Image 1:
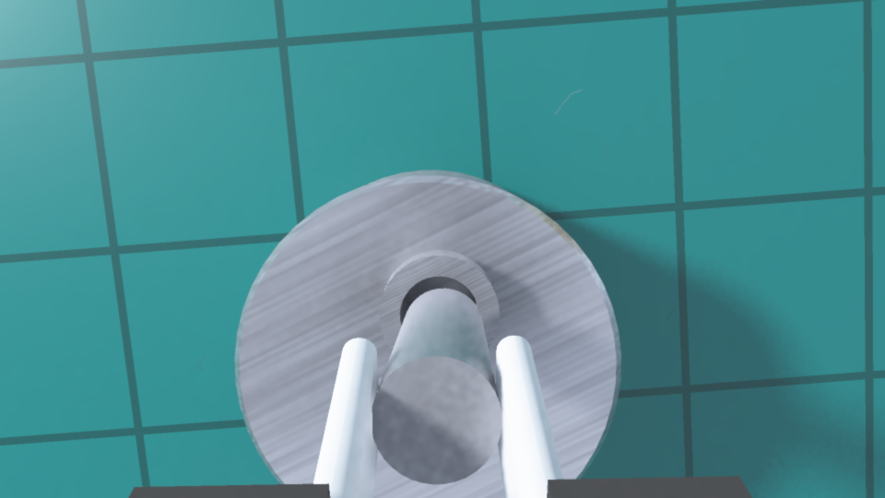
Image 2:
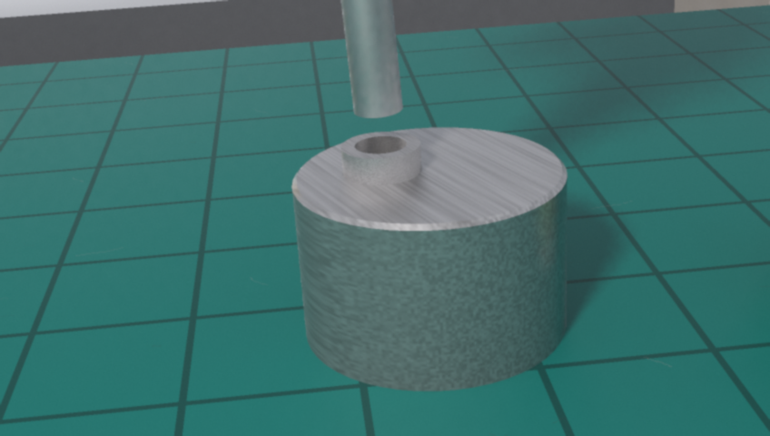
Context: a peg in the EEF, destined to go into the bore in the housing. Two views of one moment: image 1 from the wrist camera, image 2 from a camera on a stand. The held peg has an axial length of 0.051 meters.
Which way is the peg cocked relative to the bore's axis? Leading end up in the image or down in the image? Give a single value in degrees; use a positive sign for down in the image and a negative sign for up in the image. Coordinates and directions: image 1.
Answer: 2
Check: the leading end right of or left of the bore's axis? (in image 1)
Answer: Right
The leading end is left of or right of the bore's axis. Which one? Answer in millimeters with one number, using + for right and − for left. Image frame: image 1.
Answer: 0.7
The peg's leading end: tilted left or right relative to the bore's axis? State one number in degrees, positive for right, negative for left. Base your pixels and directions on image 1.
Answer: 1
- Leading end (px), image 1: (443, 327)
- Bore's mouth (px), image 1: (439, 315)
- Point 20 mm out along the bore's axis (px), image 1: (438, 342)
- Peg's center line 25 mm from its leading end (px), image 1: (440, 361)
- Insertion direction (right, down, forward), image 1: [-0.01, -0.13, 0.99]
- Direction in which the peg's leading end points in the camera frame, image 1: [0.01, -0.08, 1.00]
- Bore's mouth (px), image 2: (380, 144)
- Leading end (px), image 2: (378, 109)
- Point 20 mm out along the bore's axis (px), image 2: (376, 76)
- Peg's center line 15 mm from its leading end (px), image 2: (372, 58)
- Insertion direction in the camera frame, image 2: [0.06, 0.92, 0.39]
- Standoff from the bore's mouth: 10.2 mm
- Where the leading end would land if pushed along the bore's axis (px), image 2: (380, 143)
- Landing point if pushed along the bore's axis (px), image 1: (443, 315)
